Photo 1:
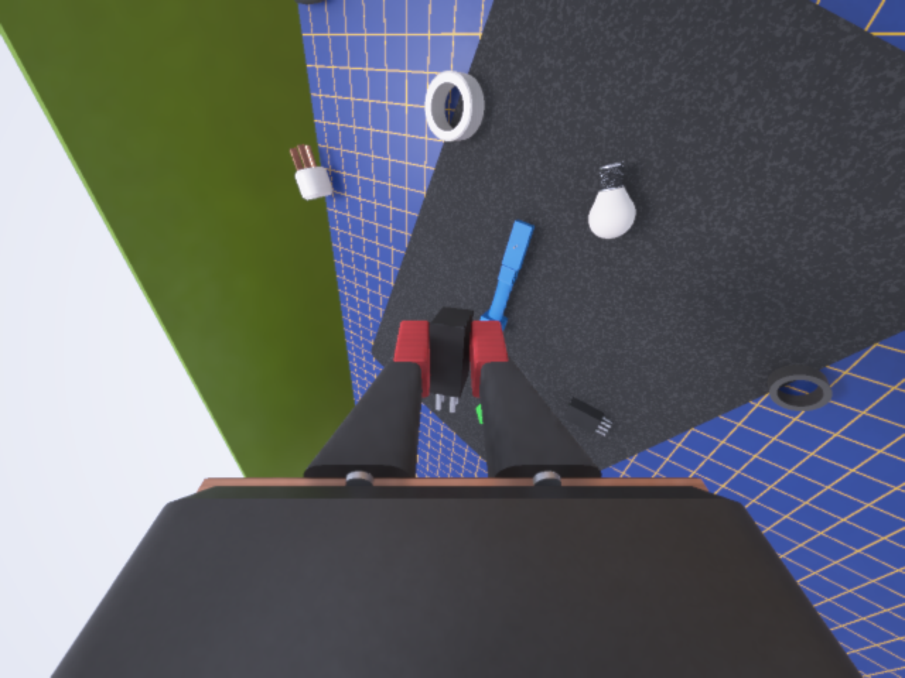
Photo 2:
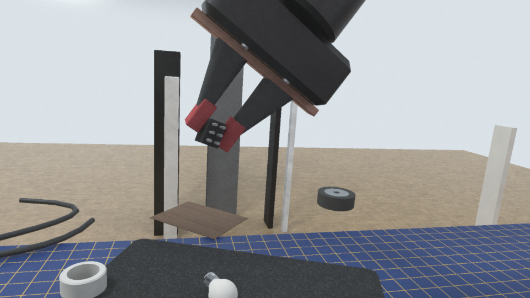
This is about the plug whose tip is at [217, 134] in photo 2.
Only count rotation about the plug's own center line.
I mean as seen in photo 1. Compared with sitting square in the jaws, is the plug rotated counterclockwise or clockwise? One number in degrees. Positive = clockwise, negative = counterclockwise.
14

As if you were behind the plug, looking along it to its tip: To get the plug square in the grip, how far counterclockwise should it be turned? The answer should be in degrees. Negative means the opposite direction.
14

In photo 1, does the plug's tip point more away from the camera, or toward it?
Away
